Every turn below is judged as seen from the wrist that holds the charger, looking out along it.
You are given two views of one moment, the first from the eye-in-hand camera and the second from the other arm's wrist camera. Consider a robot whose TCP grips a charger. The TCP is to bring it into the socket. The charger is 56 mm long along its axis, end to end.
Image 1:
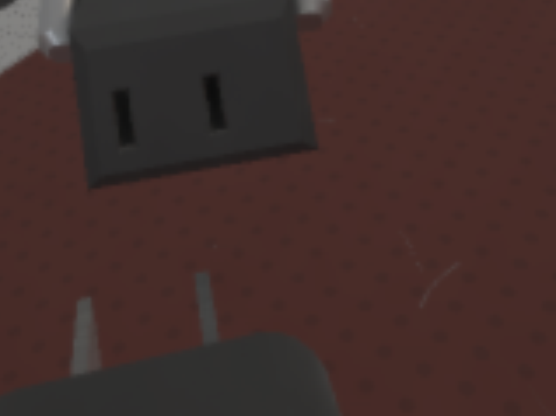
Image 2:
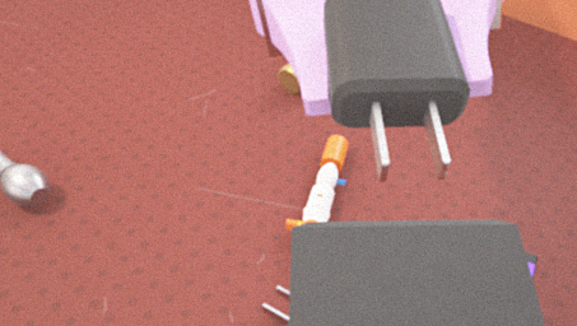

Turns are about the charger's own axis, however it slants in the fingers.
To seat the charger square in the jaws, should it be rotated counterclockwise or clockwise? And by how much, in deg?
Clockwise, 10°
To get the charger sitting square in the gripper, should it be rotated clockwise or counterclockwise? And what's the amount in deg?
Clockwise, 10°
